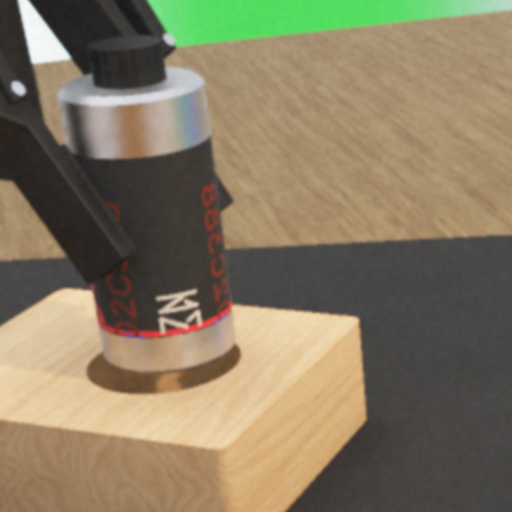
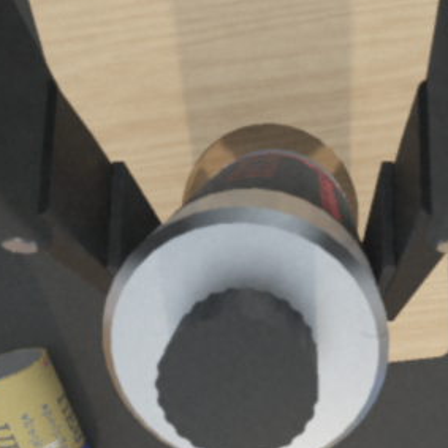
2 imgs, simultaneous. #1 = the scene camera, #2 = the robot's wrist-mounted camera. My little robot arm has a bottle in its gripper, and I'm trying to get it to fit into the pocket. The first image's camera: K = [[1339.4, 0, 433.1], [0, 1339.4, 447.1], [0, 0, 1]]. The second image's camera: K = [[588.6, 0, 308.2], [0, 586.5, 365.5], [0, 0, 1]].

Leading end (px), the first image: [170, 348]
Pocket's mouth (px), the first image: [164, 361]
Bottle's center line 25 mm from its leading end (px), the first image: [160, 282]
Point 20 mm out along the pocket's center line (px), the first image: [156, 308]
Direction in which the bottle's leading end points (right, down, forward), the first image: [0.05, 0.88, 0.47]
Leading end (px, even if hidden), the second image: [275, 229]
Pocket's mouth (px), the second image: [270, 218]
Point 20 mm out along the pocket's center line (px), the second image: [266, 232]
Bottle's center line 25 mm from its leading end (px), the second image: [270, 249]
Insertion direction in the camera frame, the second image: [0.00, -0.43, 0.90]
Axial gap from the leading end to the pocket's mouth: 0.45 cm
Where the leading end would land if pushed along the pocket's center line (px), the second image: [276, 226]
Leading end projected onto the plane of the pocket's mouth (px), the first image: [172, 360]

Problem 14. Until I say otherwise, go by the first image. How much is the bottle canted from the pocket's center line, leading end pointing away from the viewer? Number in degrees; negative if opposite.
0.0

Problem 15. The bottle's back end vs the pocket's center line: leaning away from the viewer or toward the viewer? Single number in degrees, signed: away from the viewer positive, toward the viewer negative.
0.0

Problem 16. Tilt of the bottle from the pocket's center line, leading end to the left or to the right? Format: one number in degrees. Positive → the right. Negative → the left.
0.0

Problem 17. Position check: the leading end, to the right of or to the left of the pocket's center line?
Right

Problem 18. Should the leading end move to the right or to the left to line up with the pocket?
Left

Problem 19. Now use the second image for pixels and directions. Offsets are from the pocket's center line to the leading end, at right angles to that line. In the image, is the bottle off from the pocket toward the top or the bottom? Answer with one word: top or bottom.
bottom
